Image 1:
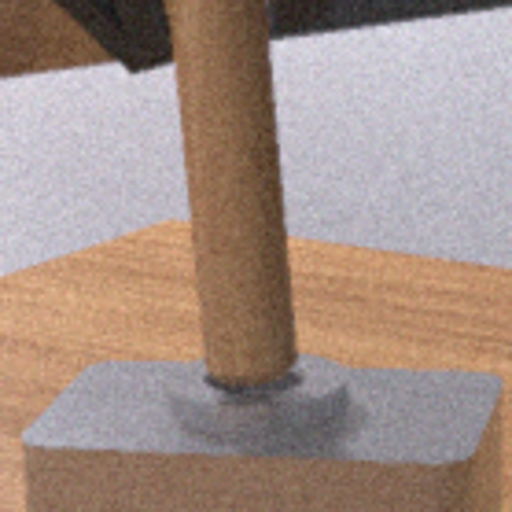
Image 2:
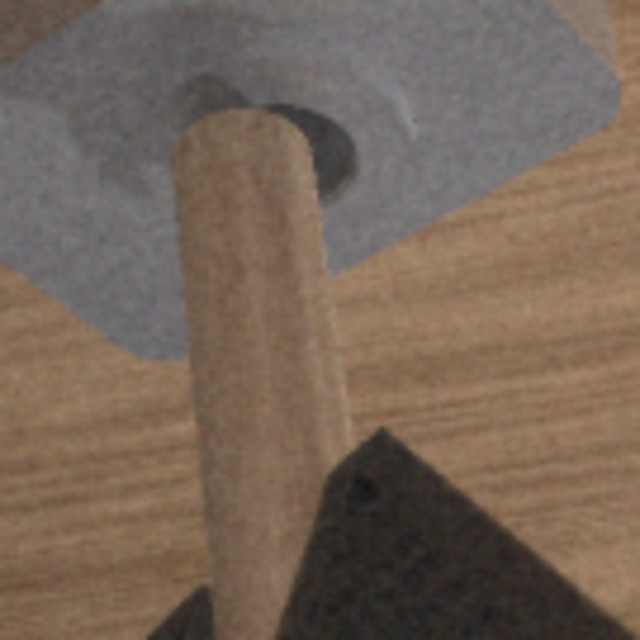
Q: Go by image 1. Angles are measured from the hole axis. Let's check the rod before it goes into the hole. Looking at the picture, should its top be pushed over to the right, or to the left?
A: Right
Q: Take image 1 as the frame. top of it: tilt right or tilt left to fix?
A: right
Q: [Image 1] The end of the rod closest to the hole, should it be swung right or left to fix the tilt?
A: It should be swung left.
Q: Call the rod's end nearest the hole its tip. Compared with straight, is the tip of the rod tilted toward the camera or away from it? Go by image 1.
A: The tip is tilted 3° toward the camera.
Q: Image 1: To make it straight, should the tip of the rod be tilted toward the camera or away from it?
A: The tip should be tilted 3° away from the camera.
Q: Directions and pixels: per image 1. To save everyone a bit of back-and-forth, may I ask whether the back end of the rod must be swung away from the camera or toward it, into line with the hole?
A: Toward
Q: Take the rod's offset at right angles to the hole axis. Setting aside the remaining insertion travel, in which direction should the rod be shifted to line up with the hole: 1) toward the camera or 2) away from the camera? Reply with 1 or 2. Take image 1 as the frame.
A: 2
